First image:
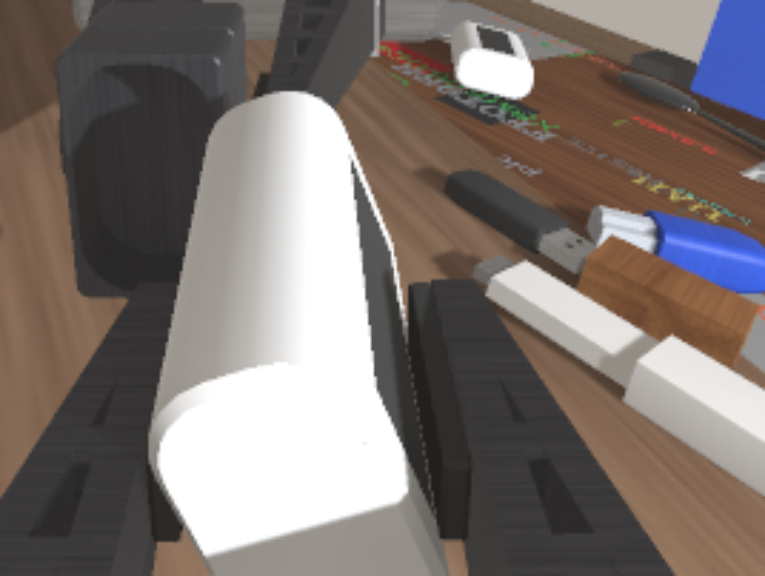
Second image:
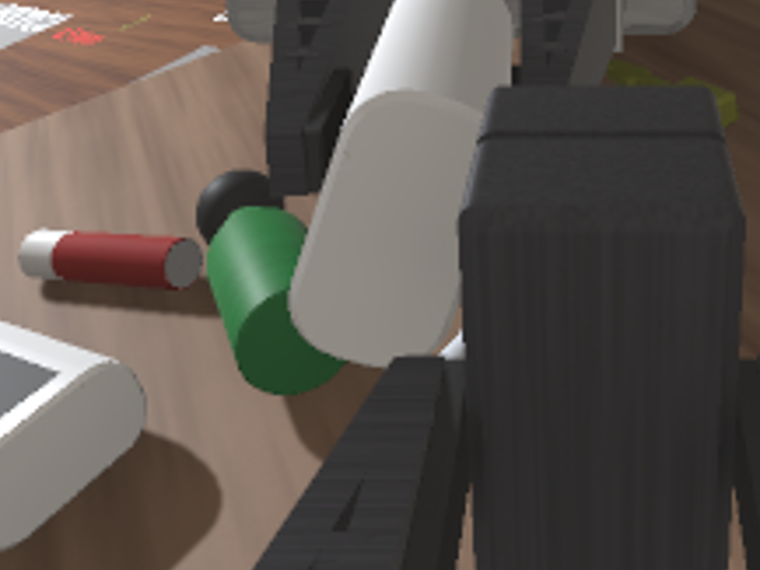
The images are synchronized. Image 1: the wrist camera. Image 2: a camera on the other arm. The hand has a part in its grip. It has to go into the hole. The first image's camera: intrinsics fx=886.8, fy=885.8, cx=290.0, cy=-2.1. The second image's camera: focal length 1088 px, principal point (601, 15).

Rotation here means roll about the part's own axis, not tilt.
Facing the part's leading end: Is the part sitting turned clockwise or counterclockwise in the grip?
Clockwise

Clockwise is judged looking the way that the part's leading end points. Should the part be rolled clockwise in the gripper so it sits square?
Yes
